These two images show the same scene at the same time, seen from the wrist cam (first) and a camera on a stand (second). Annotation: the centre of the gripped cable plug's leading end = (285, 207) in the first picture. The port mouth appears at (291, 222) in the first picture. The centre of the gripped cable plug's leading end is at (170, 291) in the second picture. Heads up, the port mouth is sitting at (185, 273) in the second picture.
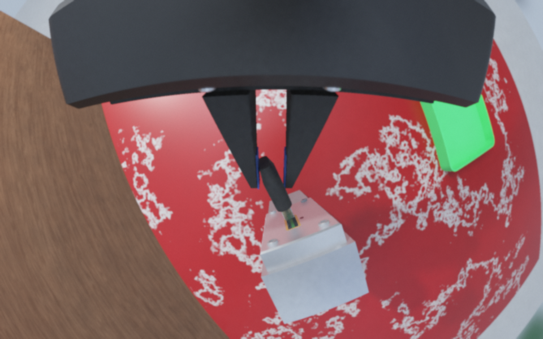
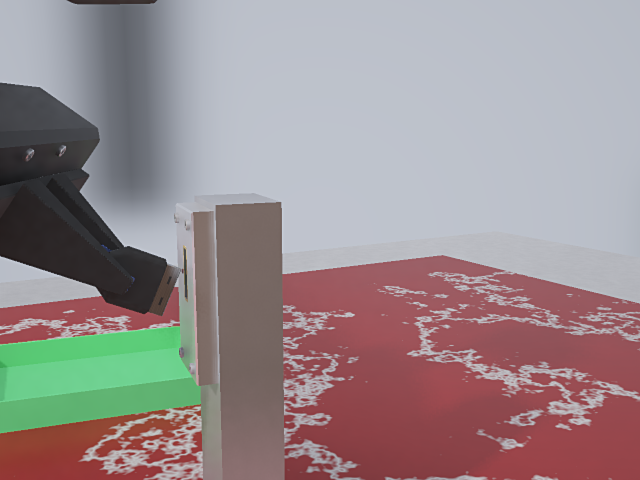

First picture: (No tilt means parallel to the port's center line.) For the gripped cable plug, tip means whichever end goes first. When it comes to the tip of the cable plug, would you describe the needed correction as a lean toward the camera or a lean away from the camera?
Toward
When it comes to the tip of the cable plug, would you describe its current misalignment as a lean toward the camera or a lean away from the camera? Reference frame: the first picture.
Away
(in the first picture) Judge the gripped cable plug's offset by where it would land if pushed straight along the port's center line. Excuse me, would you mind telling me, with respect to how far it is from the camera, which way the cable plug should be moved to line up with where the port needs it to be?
Nearer the camera
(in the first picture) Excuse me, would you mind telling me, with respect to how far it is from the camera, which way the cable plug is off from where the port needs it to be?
Too far from the camera
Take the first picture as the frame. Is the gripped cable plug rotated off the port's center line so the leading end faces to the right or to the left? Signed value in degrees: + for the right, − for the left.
4
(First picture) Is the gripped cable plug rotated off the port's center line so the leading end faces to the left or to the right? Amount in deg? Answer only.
right, 4°
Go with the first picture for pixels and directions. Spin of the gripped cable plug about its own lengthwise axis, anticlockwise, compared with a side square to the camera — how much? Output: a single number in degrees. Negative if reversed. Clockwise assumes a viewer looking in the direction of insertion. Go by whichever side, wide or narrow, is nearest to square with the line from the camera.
-3
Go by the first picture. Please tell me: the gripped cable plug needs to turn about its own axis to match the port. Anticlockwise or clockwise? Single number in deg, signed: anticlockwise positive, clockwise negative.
0
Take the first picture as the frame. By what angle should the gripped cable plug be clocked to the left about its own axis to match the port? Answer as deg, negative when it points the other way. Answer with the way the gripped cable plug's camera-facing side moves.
0
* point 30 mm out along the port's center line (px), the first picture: (270, 164)
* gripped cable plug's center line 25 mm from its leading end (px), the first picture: (266, 168)
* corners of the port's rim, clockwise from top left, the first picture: (285, 218), (294, 215), (298, 225), (288, 229)
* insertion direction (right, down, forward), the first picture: [0.35, 0.94, 0.01]
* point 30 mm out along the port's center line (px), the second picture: (108, 279)
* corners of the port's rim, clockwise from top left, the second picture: (183, 247), (186, 249), (187, 300), (185, 297)
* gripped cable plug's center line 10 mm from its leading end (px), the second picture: (147, 284)
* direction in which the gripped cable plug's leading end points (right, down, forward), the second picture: [0.82, 0.34, 0.46]
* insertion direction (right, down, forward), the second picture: [0.93, -0.06, 0.36]
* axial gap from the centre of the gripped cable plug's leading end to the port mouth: 6 mm
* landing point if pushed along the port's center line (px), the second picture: (186, 290)
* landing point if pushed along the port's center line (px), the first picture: (290, 218)
